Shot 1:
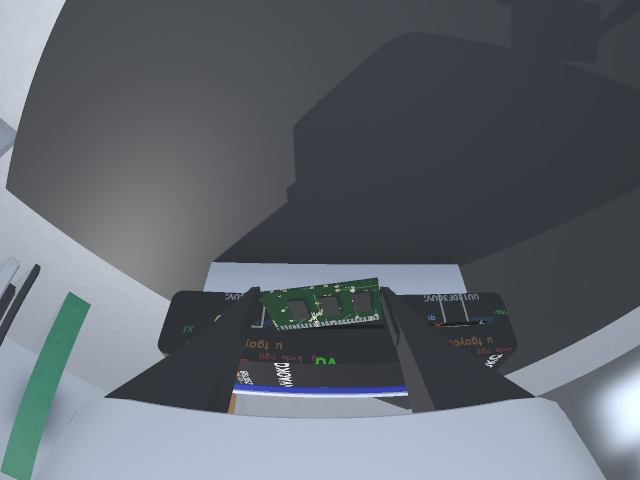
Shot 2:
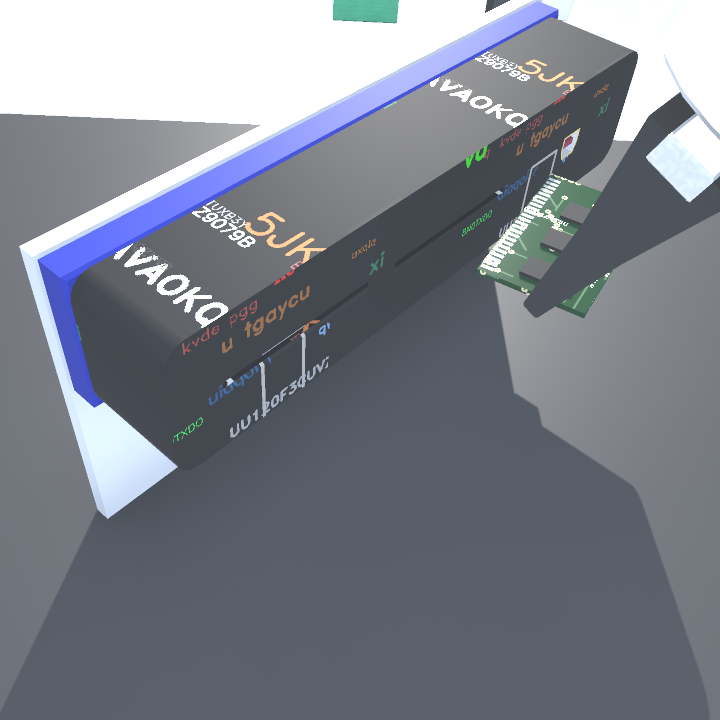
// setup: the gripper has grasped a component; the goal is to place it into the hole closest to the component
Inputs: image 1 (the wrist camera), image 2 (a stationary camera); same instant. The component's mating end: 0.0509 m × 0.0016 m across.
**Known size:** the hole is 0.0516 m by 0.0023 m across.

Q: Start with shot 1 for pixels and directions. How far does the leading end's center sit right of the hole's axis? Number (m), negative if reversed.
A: -0.0035
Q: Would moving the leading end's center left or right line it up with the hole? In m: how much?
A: 0.0035 m right
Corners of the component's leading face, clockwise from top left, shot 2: (550, 174), (549, 178), (476, 271), (477, 267)
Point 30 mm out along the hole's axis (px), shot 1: (338, 292)
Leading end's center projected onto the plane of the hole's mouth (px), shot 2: (466, 193)
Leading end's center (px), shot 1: (329, 324)
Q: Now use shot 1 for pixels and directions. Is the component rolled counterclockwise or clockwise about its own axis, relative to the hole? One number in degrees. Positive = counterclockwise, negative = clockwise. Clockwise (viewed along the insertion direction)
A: 1
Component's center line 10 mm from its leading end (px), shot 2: (549, 233)
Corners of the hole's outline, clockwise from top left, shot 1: (288, 323), (383, 324), (383, 327), (287, 327)
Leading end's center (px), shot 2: (515, 220)
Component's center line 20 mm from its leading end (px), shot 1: (321, 300)
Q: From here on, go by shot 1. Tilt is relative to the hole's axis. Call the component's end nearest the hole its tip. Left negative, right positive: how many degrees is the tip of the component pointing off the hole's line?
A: 11°
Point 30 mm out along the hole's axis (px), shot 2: (539, 274)
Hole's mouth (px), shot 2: (453, 226)
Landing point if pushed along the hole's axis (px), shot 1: (328, 341)
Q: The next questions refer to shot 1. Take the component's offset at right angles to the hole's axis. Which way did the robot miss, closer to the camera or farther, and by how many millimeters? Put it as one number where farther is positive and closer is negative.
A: -9.6 mm
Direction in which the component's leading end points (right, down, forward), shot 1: [0.19, 0.71, 0.68]
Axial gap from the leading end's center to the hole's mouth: 0.0171 m
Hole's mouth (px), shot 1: (335, 326)
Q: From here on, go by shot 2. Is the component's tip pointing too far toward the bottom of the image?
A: Yes
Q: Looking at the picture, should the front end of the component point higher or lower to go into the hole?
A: higher
